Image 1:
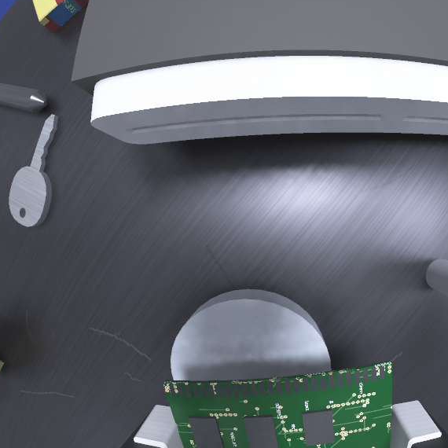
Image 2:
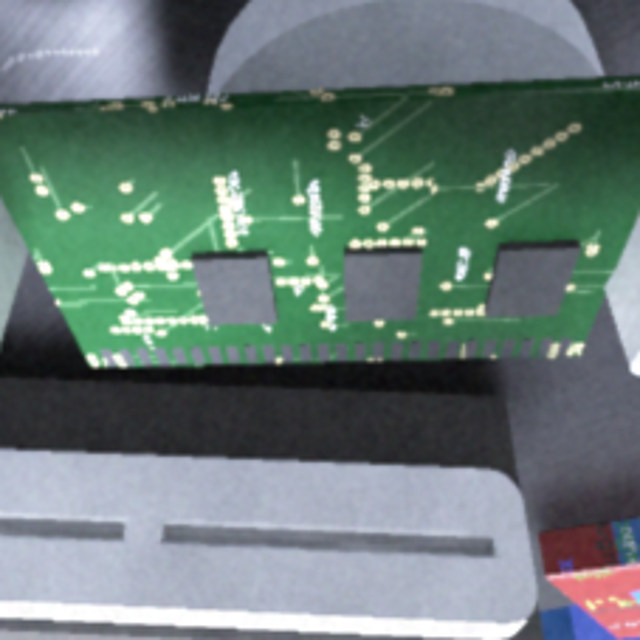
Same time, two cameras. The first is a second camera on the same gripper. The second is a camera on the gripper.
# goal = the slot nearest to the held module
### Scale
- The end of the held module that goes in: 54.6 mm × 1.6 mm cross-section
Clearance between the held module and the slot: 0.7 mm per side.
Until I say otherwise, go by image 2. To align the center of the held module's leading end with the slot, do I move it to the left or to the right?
Right
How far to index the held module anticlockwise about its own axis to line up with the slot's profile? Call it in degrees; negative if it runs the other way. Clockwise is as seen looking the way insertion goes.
-2
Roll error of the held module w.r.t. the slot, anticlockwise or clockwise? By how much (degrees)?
Anticlockwise, 2 degrees
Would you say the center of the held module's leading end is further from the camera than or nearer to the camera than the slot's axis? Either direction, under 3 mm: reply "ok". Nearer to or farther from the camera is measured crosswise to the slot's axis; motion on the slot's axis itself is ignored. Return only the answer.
ok
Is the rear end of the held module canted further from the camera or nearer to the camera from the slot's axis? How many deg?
Nearer, 1 degree
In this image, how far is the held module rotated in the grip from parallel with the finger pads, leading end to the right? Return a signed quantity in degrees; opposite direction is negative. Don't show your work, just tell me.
6
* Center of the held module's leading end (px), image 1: (275, 378)
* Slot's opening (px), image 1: (253, 119)
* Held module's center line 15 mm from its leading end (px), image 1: (282, 427)
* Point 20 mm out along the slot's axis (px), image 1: (256, 214)
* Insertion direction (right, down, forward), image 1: [-0.05, -1.00, 0.00]
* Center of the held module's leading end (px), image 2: (330, 355)
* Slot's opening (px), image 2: (327, 538)
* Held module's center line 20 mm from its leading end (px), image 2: (324, 247)
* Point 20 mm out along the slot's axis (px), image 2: (332, 492)
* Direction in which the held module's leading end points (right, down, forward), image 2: [0.07, 0.65, 0.75]
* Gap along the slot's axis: 57.6 mm
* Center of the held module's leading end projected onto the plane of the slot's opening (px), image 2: (317, 532)
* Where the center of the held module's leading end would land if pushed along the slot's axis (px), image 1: (261, 120)
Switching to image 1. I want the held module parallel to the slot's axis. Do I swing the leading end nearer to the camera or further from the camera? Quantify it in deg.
Nearer, 1 degree
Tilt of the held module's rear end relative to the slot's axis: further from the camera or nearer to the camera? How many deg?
Nearer, 1 degree
